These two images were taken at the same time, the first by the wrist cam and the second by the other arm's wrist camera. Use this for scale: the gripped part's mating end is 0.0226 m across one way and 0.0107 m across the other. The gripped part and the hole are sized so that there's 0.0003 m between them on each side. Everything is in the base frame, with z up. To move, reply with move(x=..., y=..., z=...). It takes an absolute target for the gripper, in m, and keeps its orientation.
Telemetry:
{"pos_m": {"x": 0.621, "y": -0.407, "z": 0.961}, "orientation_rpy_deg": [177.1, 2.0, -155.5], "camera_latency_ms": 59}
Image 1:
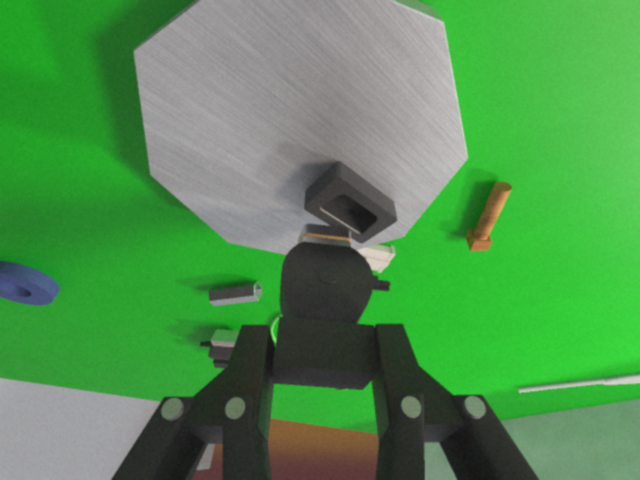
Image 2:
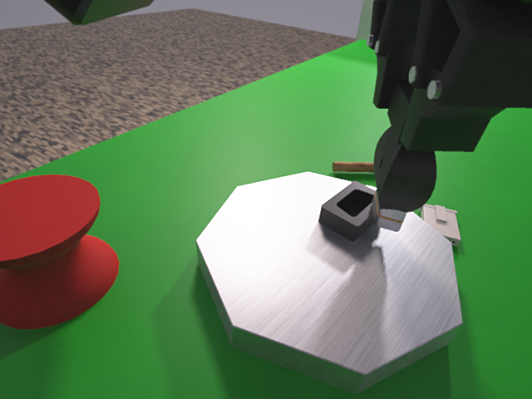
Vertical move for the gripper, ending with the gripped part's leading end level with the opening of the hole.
move(x=0.621, y=-0.407, z=0.961)

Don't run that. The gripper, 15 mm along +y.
move(x=0.621, y=-0.392, z=0.961)
